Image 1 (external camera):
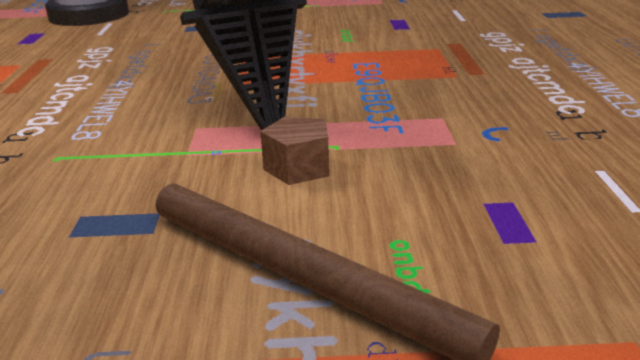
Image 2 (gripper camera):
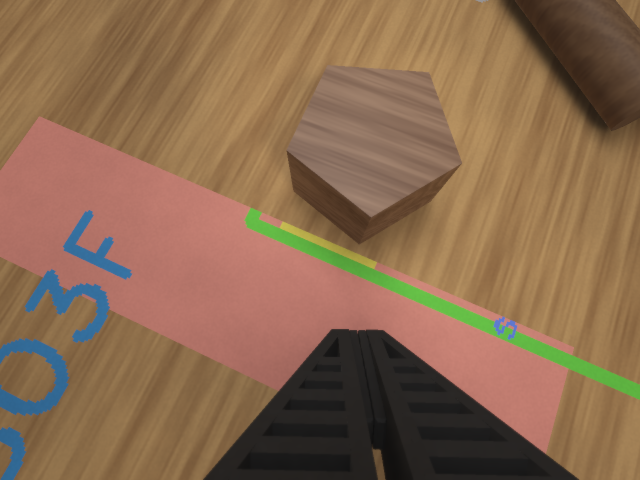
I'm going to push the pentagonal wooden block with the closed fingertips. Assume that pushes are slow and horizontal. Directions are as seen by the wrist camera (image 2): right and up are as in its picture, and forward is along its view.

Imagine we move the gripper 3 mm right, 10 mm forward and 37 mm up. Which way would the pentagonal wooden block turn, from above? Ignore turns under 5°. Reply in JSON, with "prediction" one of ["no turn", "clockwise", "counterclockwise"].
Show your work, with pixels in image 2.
The push goes from (357, 340) to (363, 202).
In image 2, it goes mostly up.
The center of mass is at (368, 156). Projected to the push's height, it's at (364, 168).
The push's line passes through the center of mass.
Pushing up, through the center of mass, slides it with almost no turn.
Answer: {"prediction": "no turn"}

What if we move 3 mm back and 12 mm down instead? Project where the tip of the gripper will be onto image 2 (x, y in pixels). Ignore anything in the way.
(358, 391)

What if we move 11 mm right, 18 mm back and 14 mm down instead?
(417, 429)
